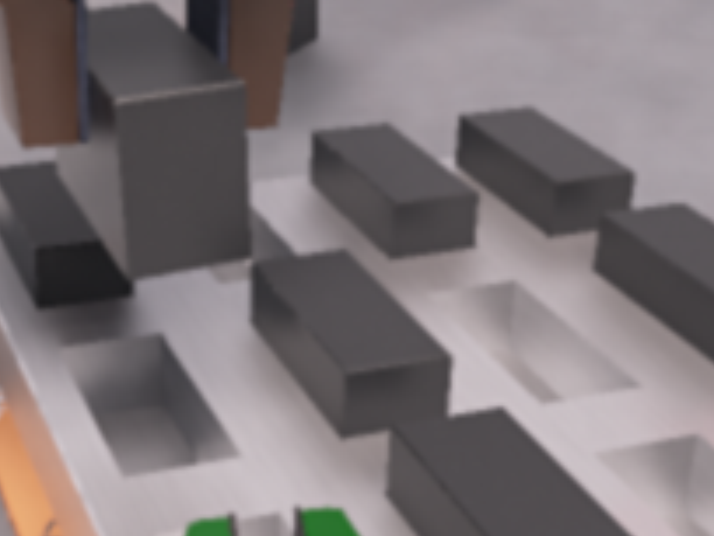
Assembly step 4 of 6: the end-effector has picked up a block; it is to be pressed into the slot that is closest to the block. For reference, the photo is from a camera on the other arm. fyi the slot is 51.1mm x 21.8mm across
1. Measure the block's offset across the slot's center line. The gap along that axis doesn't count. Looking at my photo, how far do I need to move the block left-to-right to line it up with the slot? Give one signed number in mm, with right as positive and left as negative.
-2 mm
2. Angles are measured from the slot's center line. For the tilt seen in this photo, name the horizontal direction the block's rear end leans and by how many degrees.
Left, 2°
